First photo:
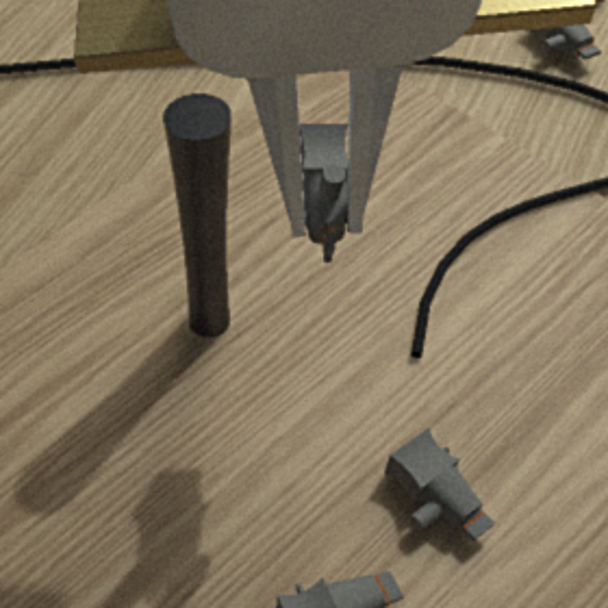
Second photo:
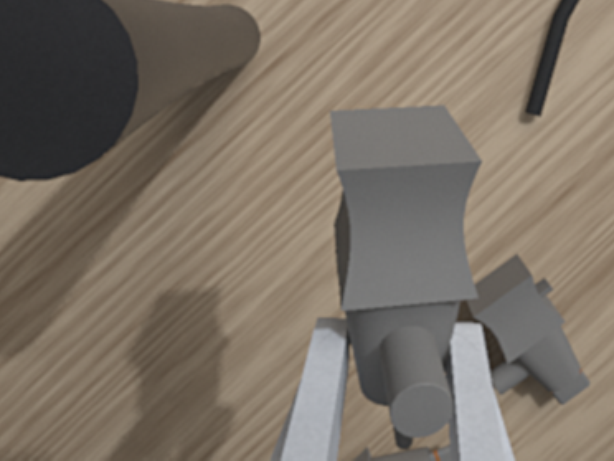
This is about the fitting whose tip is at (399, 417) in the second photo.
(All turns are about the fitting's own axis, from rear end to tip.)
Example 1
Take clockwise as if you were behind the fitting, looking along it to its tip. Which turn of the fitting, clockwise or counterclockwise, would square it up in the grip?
Clockwise
